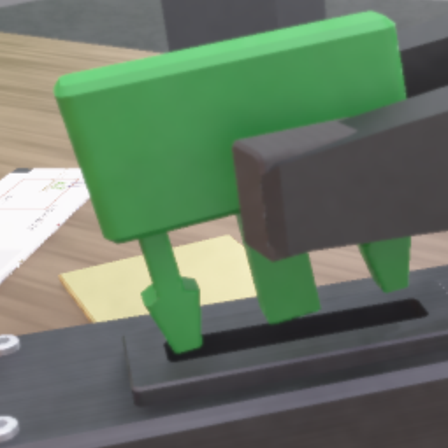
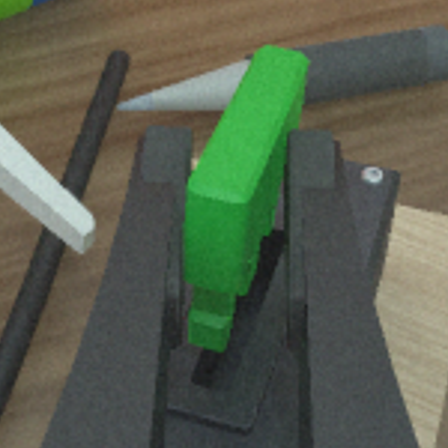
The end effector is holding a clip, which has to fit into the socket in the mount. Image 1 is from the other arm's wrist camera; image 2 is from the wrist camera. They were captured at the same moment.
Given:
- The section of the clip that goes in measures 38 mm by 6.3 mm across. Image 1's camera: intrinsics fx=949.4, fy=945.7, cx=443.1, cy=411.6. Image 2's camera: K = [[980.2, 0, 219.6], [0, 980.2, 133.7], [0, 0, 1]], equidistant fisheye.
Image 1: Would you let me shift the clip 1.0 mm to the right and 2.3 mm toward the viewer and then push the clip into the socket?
No. That move goes the wrong way. Swing the clip's back end 7 degrees to the right, pivoting on its lower end. Shift the clip 1.0 mm to the right and 2.3 mm away from the viewer. Then push it straight in.
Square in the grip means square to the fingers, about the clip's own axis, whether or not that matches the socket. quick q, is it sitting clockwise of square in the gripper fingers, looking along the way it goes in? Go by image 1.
yes
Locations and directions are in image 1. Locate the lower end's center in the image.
(290,310)
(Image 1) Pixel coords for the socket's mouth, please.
(299,328)
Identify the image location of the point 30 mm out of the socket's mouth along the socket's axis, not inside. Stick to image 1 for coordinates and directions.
(277,124)
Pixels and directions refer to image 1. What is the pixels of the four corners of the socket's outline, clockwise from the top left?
(162,341), (416,297), (431,316), (168,363)
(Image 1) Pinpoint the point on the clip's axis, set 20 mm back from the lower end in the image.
(257,175)
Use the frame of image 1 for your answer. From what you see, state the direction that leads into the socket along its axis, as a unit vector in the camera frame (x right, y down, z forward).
[0.01, 0.84, 0.54]
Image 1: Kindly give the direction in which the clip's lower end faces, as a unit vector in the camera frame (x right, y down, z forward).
[0.13, 0.84, 0.53]
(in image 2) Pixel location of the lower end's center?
(233,279)
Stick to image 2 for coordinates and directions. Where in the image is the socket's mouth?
(242,302)
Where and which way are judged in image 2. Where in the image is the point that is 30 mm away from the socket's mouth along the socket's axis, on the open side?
(246,183)
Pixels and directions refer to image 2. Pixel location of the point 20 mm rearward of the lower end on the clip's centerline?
(244,193)
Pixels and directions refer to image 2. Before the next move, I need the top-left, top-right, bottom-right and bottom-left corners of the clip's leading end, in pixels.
(242,215), (274,223), (223,352), (187,342)
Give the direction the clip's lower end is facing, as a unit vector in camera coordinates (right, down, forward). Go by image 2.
[-0.08, 0.80, 0.59]
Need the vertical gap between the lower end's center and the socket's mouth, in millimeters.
4.1 mm
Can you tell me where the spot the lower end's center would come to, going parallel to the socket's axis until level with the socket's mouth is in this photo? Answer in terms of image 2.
(233,294)
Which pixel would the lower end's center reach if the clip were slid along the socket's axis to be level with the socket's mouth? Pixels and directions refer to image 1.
(293,336)
